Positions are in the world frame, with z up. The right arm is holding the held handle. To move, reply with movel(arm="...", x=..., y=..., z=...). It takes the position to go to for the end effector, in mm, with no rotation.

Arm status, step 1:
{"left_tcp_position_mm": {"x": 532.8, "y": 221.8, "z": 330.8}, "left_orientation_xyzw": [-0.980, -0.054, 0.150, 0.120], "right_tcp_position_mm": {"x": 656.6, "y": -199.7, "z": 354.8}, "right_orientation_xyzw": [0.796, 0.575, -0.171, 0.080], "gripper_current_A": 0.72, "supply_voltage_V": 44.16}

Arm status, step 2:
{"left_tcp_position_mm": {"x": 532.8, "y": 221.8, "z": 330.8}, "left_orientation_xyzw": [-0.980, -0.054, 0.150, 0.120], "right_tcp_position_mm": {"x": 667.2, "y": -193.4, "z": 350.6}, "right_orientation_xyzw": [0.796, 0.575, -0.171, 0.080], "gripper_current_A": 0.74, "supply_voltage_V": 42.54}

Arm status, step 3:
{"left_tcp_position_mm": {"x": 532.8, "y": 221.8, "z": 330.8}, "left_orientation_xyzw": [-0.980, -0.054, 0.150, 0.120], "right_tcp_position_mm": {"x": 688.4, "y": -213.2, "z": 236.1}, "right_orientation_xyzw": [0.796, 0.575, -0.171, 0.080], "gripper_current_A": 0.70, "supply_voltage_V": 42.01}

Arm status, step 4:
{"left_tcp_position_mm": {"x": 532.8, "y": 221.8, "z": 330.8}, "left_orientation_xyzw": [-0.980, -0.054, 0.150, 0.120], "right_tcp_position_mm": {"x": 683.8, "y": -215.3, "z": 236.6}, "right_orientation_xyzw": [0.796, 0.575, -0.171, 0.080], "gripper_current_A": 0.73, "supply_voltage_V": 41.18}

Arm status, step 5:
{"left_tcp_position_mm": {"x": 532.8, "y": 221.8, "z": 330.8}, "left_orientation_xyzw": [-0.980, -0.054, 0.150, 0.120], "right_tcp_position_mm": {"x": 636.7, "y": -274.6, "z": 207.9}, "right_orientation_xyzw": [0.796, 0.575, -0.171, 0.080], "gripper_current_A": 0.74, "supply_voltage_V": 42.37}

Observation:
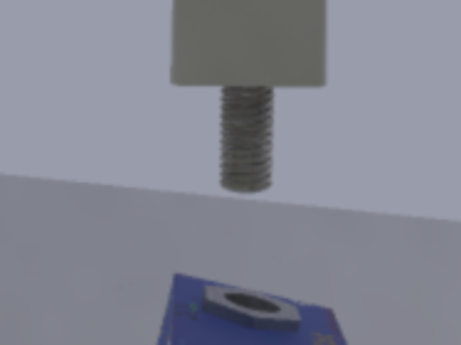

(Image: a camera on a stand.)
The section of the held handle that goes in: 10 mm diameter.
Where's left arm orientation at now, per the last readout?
[-0.980, -0.054, 0.150, 0.120]
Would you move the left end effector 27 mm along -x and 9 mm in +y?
movel(arm="left", x=505.8, y=230.8, z=330.8)
